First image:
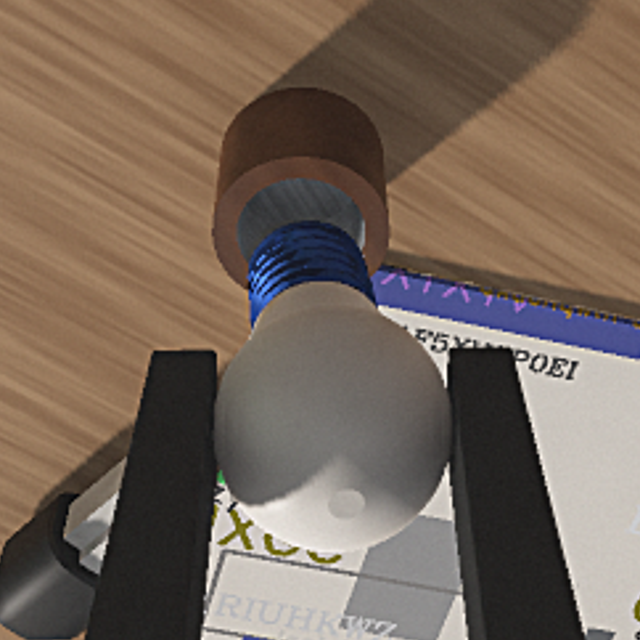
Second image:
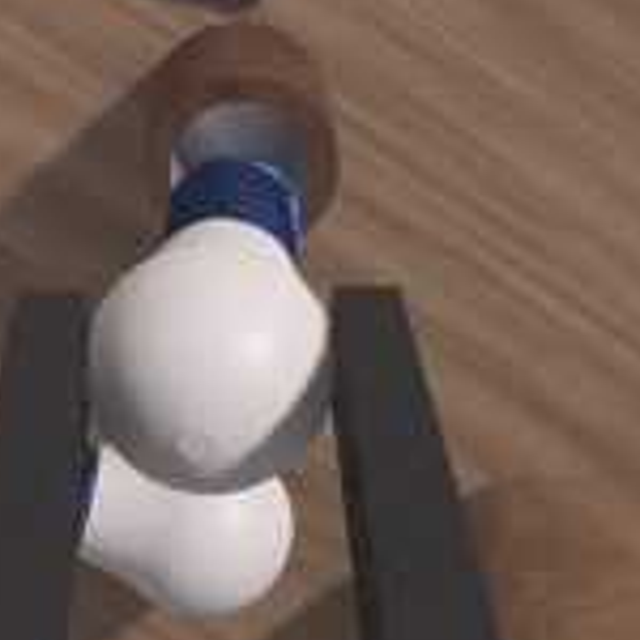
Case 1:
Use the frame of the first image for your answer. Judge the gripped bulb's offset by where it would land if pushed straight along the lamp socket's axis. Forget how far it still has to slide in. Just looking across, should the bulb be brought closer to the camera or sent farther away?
farther away
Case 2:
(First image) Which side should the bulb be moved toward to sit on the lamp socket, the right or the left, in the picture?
left
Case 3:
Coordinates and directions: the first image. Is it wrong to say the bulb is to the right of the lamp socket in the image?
No
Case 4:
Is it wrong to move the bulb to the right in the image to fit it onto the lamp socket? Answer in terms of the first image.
Yes
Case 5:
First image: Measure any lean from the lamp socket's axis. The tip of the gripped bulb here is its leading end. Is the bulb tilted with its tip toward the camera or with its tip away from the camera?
It's tilted 5° with its tip away from the camera.
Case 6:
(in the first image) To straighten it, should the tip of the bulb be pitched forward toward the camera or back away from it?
The tip should be pitched forward toward the camera.
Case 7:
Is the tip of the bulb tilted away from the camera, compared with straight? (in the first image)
Yes
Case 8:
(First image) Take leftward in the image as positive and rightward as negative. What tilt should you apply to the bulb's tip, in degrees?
-5°
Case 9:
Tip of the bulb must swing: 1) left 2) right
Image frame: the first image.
2
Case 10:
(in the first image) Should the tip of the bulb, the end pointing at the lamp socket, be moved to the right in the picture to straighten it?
Yes
